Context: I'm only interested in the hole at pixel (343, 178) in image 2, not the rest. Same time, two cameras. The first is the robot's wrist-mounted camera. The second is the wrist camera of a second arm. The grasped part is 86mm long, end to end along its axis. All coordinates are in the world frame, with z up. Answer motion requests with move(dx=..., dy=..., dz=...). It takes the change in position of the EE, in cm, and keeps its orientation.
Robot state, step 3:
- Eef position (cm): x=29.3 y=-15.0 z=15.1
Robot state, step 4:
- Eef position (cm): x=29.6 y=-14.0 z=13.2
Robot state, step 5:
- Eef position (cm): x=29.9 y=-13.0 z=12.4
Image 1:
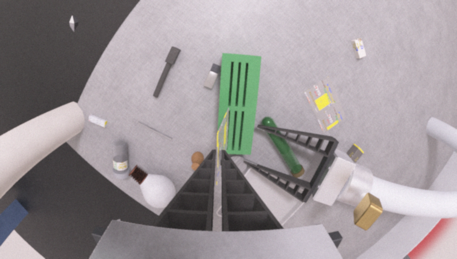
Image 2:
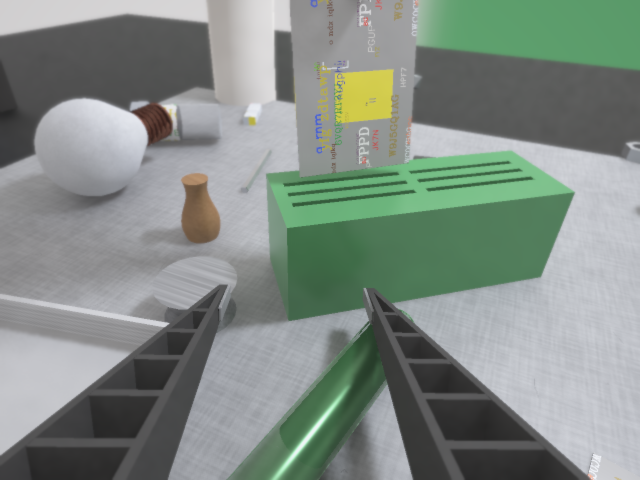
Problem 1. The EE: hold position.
move(dx=0.0, dy=0.0, dz=0.0)
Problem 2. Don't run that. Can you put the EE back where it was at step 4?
move(dx=-0.3, dy=-1.0, dz=0.8)
